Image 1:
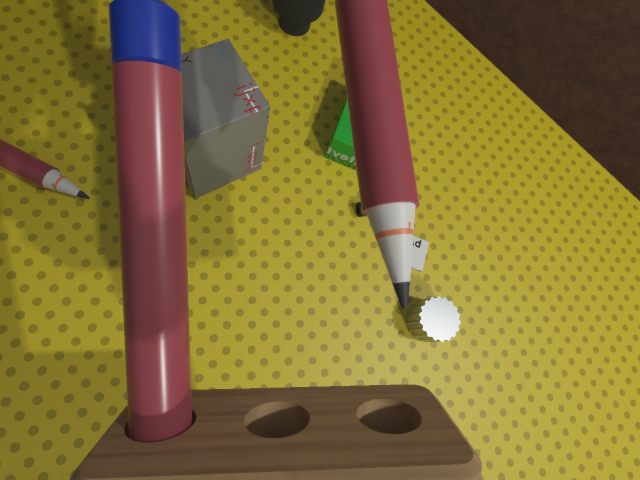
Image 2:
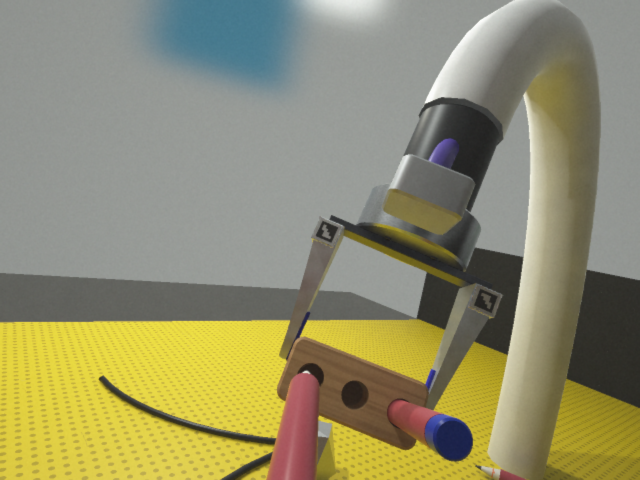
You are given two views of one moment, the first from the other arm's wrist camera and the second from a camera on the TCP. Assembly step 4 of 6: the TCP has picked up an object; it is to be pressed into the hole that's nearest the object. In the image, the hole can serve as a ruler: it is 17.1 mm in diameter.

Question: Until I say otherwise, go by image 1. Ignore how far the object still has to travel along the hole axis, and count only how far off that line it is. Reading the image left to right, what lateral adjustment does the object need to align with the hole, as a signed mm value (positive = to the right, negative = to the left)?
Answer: -3.3 mm
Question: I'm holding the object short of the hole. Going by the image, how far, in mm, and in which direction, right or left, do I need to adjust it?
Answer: 3.3 mm, left
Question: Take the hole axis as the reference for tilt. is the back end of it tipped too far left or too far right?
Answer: left
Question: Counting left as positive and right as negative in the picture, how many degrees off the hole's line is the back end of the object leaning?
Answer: 10°
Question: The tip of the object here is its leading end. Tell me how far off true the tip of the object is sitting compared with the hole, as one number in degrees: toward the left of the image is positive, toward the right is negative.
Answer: -10°
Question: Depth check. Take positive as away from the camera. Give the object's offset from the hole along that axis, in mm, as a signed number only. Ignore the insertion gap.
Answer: -1.8
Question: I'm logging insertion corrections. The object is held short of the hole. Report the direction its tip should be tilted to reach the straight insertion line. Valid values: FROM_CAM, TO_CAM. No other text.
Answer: FROM_CAM
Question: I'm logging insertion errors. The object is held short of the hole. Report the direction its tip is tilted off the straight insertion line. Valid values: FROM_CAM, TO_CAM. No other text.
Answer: TO_CAM
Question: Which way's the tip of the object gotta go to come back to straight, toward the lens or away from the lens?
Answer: Away
